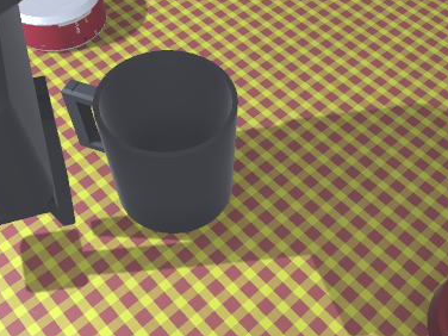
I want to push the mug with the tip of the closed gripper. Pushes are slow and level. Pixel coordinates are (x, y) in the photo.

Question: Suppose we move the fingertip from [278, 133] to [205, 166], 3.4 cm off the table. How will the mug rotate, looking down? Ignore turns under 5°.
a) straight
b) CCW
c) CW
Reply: c
